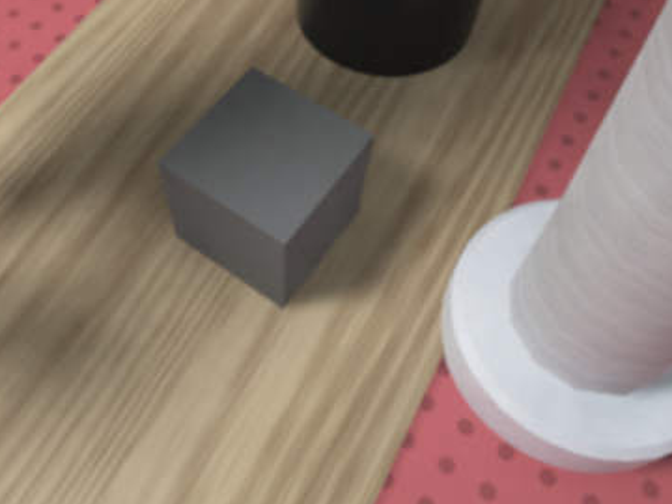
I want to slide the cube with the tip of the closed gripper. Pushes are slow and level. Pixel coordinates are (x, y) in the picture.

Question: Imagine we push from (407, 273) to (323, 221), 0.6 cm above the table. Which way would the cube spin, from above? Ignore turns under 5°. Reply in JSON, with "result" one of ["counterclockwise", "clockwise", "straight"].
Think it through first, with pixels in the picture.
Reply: In the picture, it goes mostly left.
The center of mass is at (267, 189). Projected to the push's height, it's at (268, 215).
The push's line passes above the center of mass.
Pushing left, above the center of mass, turns it counterclockwise.
Answer: {"result": "counterclockwise"}
